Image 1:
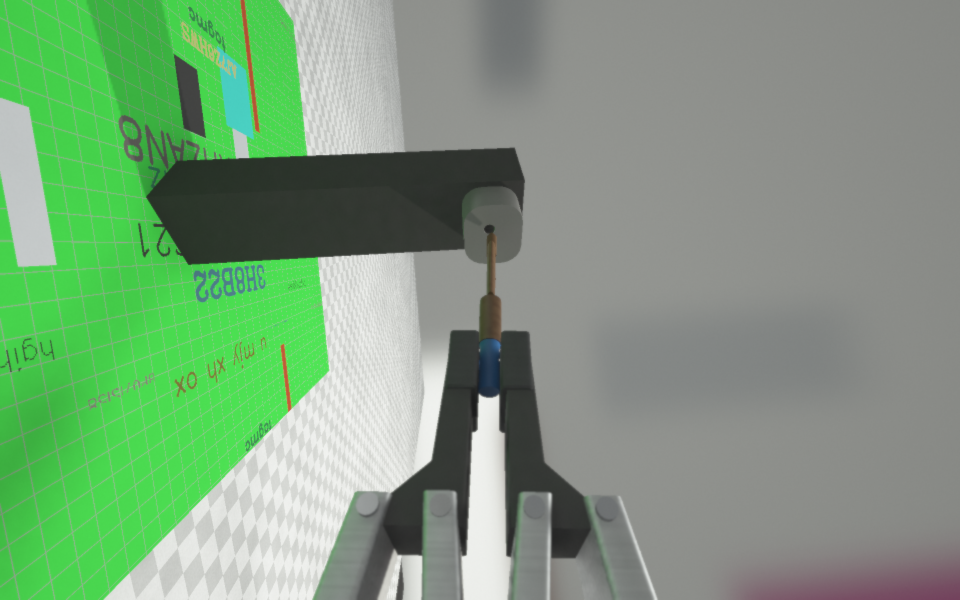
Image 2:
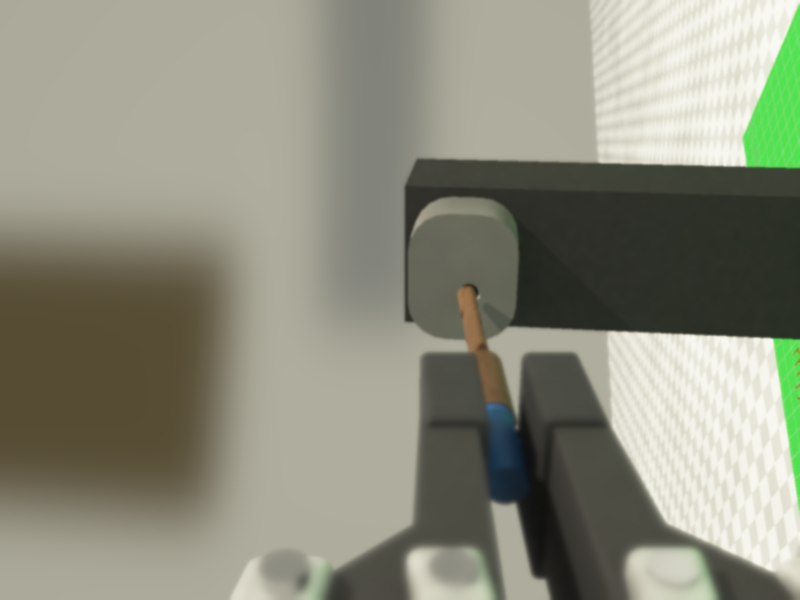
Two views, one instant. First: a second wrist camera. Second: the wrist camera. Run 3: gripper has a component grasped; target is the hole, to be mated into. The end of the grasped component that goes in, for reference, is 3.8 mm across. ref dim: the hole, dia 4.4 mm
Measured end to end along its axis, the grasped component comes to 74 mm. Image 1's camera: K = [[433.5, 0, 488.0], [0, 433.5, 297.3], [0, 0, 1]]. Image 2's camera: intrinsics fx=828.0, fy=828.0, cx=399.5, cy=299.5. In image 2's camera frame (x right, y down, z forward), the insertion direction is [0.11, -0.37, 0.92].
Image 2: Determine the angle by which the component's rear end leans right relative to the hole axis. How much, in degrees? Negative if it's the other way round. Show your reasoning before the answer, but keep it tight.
Tip at (465, 291)
50 mm back along its center line: (488, 400)
If it were straight, that would be at (453, 402)
The difference has a component of 35.0 px right
At about 6.18 px/mm, that's 35.0 / 6.18 = 5.7 mm
Its rear end leans asin(5.7 / 50) = 7° that way, so its tip points left
So: 7
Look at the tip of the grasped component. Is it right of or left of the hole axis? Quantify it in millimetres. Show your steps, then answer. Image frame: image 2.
Tip at (465, 291), hole at (469, 293)
Gap along the axis ≈ 1.9 mm
Pushed straight in, it lands at (466, 288)
Its miss has a component of 3.6 px left
Scale that way ≈ 4.54 px/mm
Offset = 3.6 / 4.54 = 0.8 mm
So: 0.8 mm left
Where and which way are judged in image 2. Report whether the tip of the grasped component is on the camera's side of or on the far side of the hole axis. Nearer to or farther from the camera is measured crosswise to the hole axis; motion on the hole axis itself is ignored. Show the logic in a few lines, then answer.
Image 2: tip at (465, 291), hole at (469, 293)
Image 1: tip at (491, 234), hole at (489, 229)
Let g be the gap along the axis, d the offset away from image 2's camera, and s the offset to the right in image 2
s ≈ -0.8 mm
In image 2 it looks -0.4 mm out along the axis: 0.37 g + 0.93 d + 0.01 s = -0.4
In image 1 it looks 2.2 mm out along the axis: 0.59 g - 0.79 d - 0.18 s = 2.2
Solving: g = 1.9 mm, d = -1.2 mm
So: camera's side
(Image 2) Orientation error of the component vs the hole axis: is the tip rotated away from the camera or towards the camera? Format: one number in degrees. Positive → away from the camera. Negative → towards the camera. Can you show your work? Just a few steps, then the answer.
Tip at (465, 291)
50 mm back along its center line: (488, 400)
If it were straight, that would be at (453, 402)
The difference has a component of 5.1 px towards the camera
At about 5.42 px/mm, that's 5.1 / 5.42 = 0.9 mm
Its rear end leans asin(0.9 / 50) = 1° that way, so its tip points away from the camera
So: 1
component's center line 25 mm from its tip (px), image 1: (490, 276)
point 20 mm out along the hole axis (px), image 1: (494, 260)
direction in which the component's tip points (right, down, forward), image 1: [0.01, -0.71, 0.70]
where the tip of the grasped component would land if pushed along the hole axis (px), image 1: (491, 231)
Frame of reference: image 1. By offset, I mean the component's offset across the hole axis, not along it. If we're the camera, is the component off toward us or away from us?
away from us
